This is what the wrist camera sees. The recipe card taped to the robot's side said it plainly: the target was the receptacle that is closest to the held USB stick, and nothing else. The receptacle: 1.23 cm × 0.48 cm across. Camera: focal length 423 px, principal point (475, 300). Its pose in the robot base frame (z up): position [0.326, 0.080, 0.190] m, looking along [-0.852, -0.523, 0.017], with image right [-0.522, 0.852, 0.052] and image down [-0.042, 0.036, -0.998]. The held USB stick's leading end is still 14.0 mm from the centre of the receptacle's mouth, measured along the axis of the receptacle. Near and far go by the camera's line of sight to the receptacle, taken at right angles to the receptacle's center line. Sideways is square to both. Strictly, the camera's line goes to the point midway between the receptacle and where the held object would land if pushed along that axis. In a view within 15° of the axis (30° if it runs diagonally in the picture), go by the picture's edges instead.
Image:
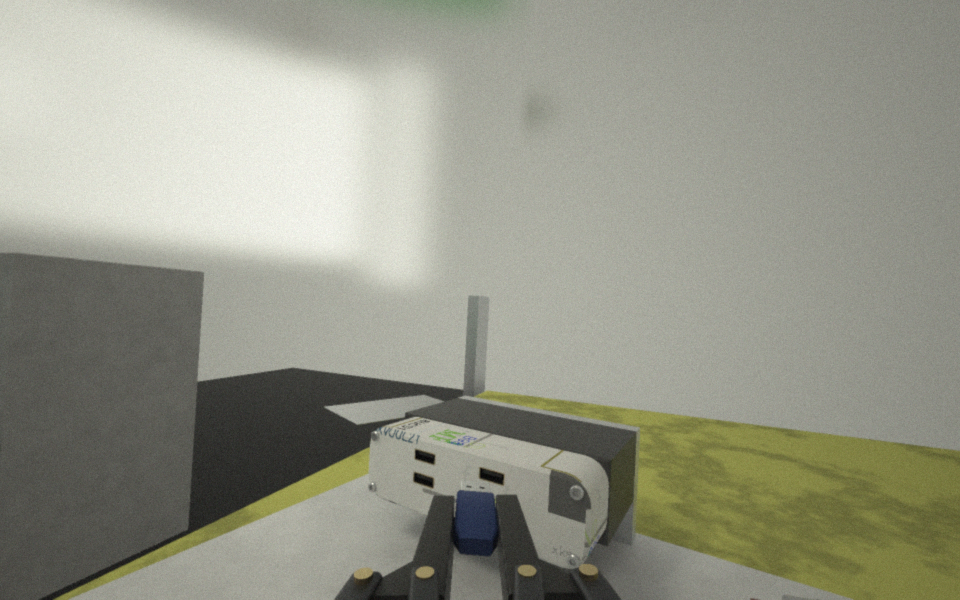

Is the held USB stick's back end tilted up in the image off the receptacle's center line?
no
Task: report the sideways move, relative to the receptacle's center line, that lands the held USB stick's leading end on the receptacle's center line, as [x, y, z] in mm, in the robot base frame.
[0.0, 0.0, 0.1]
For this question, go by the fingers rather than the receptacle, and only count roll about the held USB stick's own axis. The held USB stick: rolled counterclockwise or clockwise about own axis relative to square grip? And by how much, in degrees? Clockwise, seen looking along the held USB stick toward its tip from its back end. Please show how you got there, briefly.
Across its tip, its midline runs from (460, 485) to (489, 488)
Square in the fingers, that would run from (460, 487) to (489, 486)
So it's rolled about 6° clockwise
=> clockwise, 6°
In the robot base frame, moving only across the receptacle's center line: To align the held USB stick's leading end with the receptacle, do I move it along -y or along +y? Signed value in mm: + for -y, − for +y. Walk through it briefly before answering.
Move down in the image ≈ -0.1 mm, along [0.00, 0.64, -0.77]
Move farther from the camera ≈ -0.1 mm, along [0.00, -0.77, -0.64]
y: -0.1 × 0.64 + -0.1 × -0.77 = 0.0 mm
=> 0.0
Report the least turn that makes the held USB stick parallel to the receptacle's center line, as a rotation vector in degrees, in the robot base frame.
[0, 0, -32]
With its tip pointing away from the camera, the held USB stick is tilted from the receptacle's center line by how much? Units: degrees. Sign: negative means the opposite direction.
26
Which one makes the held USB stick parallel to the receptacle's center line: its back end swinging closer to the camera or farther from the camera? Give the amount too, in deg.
farther, 26°
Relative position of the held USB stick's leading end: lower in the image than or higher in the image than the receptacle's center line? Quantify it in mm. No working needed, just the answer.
lower, 0.1 mm
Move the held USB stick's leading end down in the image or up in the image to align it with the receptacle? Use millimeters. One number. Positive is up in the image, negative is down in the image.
0.1
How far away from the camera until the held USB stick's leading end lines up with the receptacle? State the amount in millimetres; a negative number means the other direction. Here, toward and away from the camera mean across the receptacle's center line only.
-0.1
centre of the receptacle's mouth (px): (491, 476)
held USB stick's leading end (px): (475, 486)
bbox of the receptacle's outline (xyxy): [479, 467, 504, 485]
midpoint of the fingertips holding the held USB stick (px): (475, 517)
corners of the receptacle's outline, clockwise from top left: (479, 467), (504, 474), (503, 485), (479, 478)
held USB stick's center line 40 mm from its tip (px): (475, 539)
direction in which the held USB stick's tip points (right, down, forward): [-0.01, 0.02, 1.00]
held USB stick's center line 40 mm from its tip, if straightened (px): (412, 526)
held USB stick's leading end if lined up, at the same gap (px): (475, 486)
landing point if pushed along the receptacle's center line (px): (491, 476)
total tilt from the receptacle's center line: 32°
